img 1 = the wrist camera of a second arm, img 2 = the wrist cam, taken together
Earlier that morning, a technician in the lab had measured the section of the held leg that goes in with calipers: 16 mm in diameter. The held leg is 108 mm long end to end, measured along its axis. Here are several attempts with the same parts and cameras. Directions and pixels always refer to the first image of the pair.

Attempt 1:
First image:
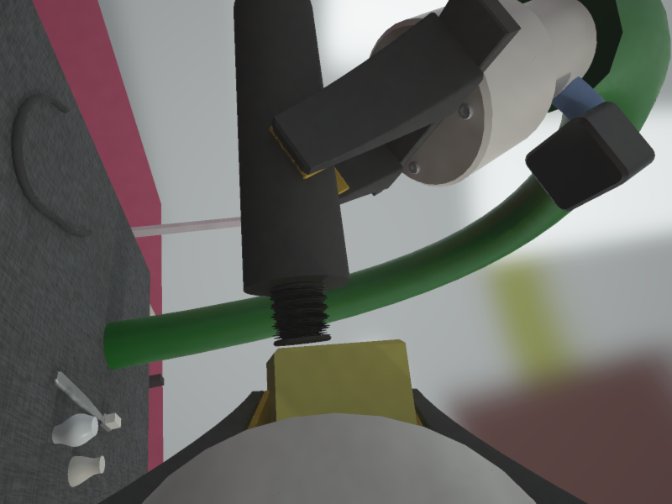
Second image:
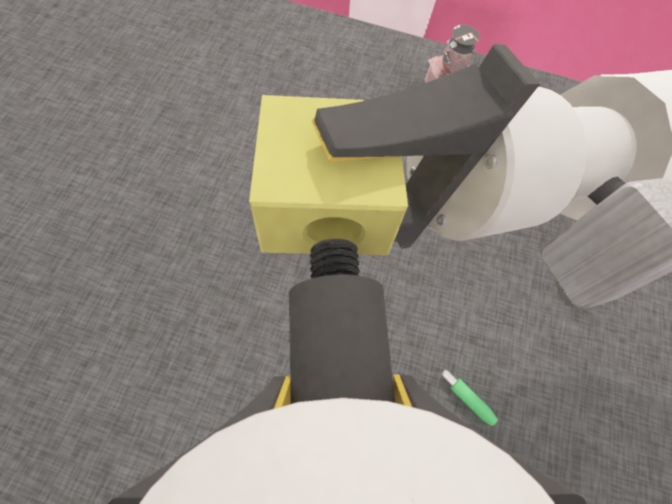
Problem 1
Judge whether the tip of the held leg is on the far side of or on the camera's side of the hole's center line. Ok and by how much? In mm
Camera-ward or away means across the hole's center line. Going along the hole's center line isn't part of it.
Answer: 1.1 mm to the camera's side
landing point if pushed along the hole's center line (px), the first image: (303, 352)

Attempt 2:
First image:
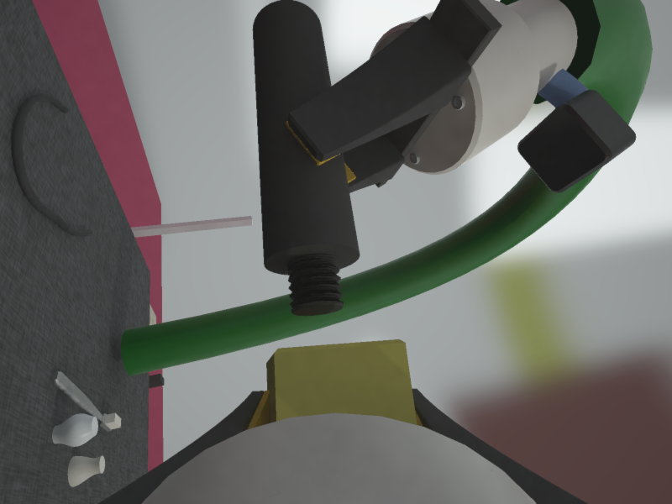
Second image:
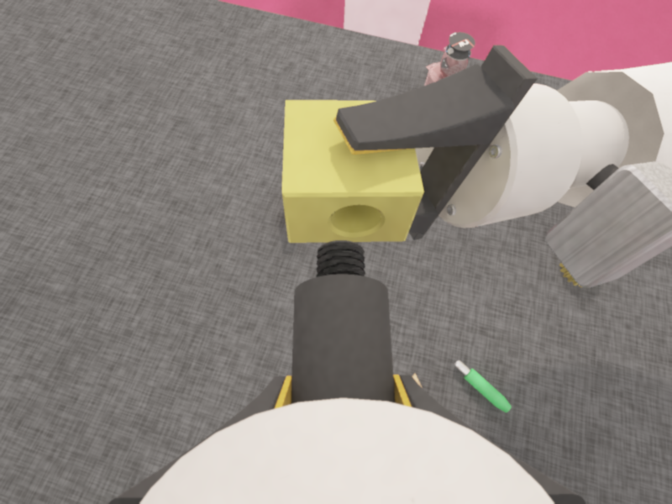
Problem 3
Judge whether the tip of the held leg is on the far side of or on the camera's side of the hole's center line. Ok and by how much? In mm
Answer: 6.0 mm to the far side
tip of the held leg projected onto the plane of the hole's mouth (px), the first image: (320, 352)
